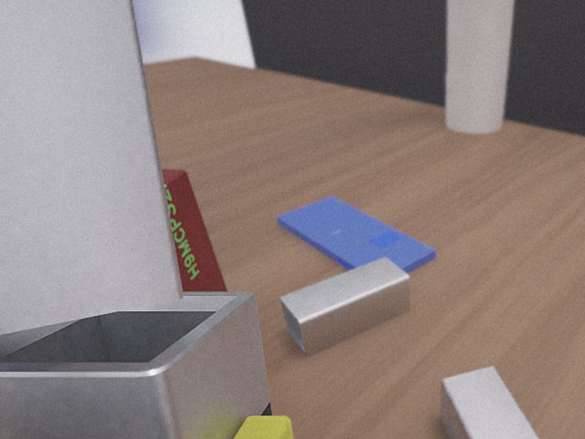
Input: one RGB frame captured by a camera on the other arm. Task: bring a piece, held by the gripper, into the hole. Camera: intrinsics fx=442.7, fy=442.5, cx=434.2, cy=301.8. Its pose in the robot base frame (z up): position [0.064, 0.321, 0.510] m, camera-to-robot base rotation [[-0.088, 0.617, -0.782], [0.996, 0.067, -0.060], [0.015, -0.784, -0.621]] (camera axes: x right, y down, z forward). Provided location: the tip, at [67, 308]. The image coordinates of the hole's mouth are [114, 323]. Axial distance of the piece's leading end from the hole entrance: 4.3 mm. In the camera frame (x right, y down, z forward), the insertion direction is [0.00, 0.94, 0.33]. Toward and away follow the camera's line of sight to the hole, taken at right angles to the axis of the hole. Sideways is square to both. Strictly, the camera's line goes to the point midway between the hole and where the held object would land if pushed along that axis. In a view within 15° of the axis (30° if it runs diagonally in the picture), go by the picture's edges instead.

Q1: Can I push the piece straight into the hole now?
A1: No. Swing the piece's rear end 2 degrees left and 7 degrees toward the camera, pivoting on its tip. Twist it 31 degrees counterclockwise, as seen from its rear end. Shift the piece 4.5 mm right and 3.6 mm away from the camera. Then slide it straight in.
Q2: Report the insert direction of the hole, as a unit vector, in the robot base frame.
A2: [0.33, 0.04, -0.94]
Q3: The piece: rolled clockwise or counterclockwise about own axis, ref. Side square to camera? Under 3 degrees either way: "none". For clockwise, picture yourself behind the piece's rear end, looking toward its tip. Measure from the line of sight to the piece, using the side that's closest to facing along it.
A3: counterclockwise
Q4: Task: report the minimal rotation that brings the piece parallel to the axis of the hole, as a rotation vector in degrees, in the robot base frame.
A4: [-3, 7, -1]
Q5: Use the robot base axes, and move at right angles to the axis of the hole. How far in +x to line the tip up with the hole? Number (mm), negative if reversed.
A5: -5.4
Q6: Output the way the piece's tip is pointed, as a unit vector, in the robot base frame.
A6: [0.44, 0.10, -0.89]
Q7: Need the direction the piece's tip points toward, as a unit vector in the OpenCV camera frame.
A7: [0.05, 0.98, 0.21]
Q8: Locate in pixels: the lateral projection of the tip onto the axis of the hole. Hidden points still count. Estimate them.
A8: [107, 294]
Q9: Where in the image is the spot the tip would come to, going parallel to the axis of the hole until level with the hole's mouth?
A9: [76, 339]
